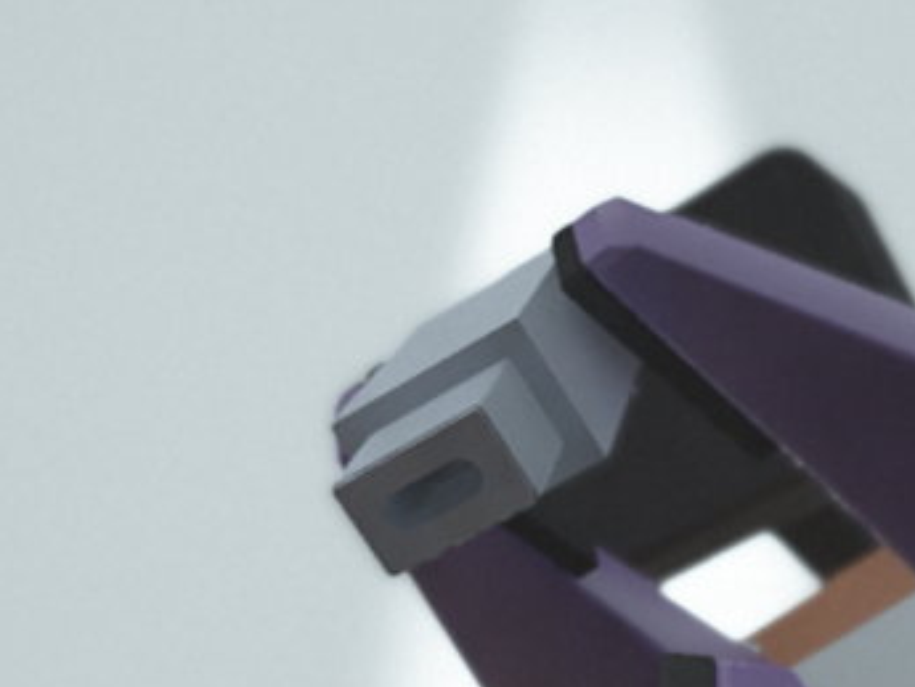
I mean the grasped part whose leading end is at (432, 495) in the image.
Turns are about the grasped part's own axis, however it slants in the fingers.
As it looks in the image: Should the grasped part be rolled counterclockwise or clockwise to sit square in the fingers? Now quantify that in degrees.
counterclockwise, 6.2°
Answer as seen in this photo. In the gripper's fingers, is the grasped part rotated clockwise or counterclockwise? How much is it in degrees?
clockwise, 6.2°
